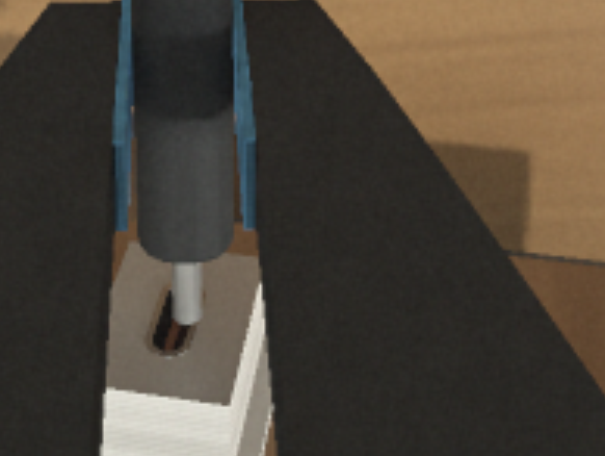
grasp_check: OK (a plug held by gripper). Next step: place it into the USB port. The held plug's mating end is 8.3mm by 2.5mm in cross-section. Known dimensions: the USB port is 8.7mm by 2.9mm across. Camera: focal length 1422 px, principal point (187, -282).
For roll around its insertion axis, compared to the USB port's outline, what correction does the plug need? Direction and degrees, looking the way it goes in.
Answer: Clockwise 12.5°
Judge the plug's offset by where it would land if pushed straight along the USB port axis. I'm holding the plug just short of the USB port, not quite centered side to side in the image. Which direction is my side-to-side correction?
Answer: Leftward.
